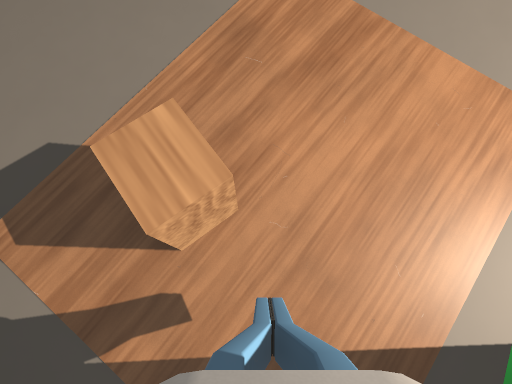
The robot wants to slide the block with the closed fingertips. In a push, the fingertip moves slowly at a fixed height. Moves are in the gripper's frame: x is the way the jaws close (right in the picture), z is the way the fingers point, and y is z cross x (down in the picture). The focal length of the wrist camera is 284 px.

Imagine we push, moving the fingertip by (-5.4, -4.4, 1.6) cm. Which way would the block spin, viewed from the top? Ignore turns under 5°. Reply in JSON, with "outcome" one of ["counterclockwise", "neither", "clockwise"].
{"outcome": "clockwise"}
